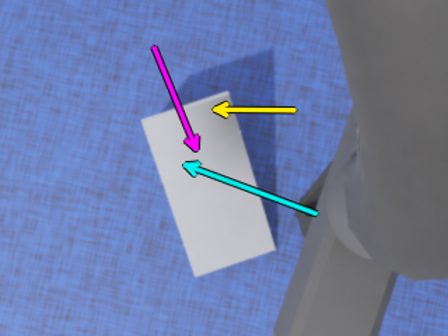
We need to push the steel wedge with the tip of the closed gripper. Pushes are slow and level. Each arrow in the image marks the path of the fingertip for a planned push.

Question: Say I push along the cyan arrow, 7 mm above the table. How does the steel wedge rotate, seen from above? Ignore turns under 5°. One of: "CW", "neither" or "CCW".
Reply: CW
